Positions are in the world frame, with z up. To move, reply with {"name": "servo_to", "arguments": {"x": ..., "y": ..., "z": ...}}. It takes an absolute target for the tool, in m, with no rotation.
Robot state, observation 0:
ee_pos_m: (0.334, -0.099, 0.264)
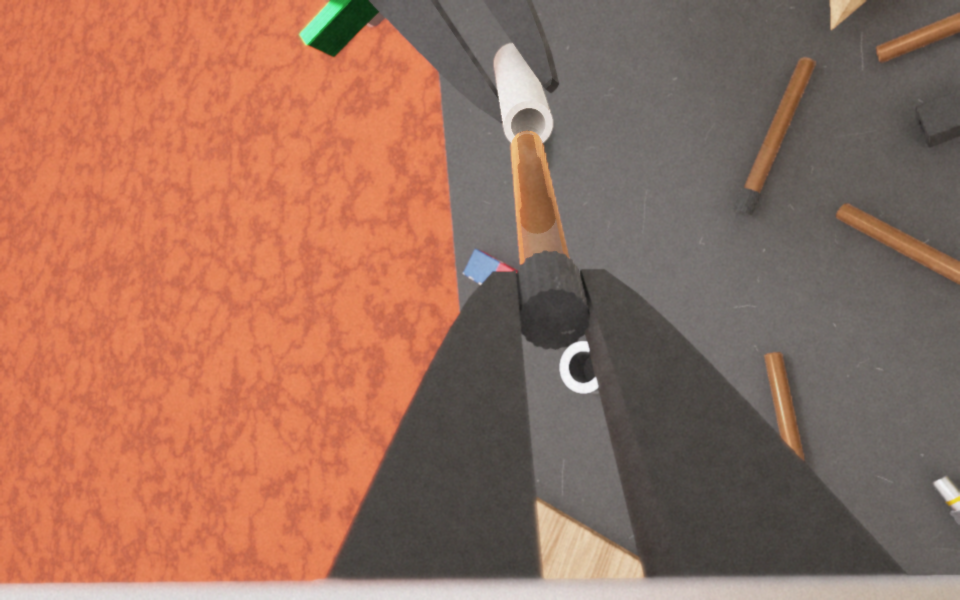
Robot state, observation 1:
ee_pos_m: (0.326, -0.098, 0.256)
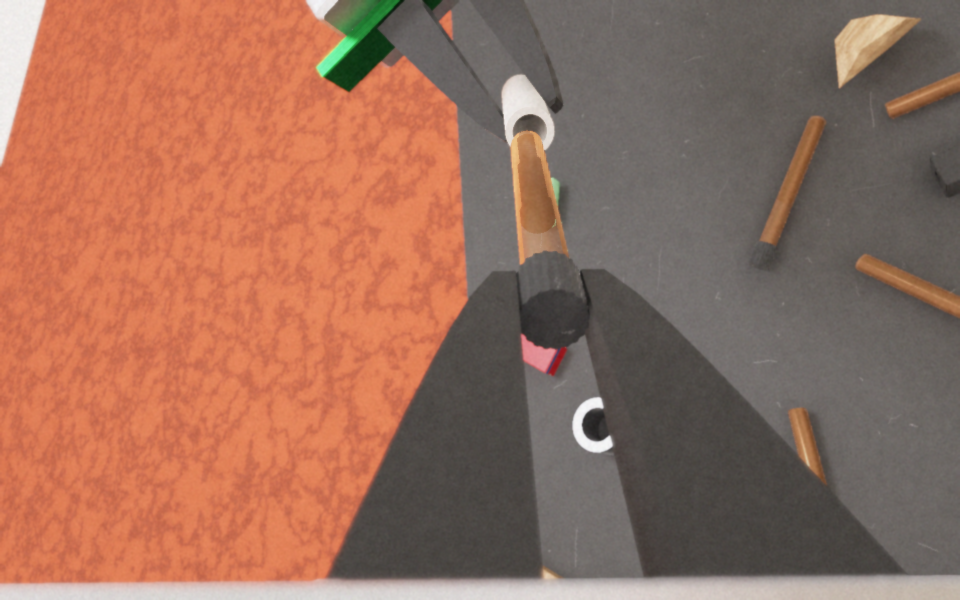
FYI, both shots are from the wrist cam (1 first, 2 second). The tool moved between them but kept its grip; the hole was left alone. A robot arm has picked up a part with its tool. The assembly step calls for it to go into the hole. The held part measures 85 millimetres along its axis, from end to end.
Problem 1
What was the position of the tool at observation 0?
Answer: (0.334, -0.099, 0.264)
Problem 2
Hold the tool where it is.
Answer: {"name": "servo_to", "arguments": {"x": 0.326, "y": -0.098, "z": 0.256}}
